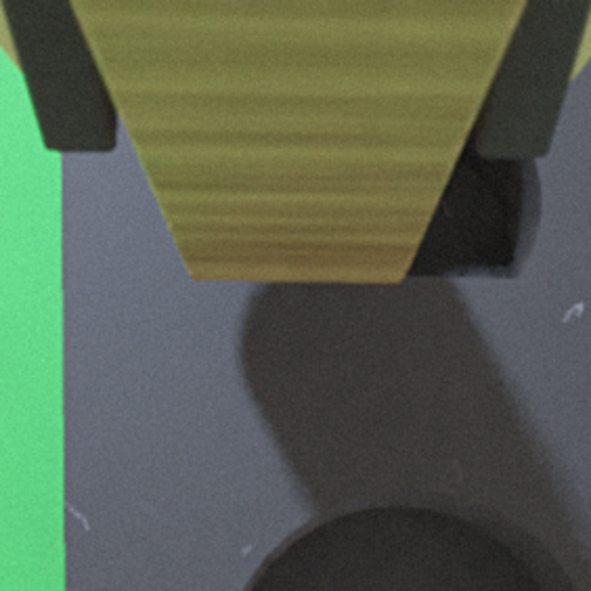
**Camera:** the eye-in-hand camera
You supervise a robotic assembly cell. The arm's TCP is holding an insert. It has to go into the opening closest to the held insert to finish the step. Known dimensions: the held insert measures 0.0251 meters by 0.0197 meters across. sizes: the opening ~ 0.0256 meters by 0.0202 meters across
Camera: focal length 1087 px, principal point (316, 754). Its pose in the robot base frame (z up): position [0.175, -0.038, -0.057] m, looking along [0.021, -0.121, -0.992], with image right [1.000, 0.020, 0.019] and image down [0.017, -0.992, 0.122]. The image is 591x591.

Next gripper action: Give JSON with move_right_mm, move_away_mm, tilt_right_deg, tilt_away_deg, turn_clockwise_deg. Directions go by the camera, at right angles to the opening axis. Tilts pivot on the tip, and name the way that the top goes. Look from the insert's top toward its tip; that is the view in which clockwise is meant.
{"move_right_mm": 13.0, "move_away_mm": 6.3, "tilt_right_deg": -1, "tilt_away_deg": 5, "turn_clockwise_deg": 1}
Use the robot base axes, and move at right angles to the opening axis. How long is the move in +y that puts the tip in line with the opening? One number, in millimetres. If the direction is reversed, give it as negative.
+4.4
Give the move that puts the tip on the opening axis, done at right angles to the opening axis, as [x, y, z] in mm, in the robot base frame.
[13.7, 4.4, 0.0]
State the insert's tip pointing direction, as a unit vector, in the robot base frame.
[0.00, 0.08, -1.00]
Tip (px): (296, 204)
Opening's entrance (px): (424, 204)
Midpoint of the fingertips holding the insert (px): (297, 93)
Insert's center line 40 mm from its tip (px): (297, 18)
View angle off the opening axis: 21 deg
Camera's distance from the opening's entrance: 13.2 cm
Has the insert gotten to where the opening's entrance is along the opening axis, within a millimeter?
No
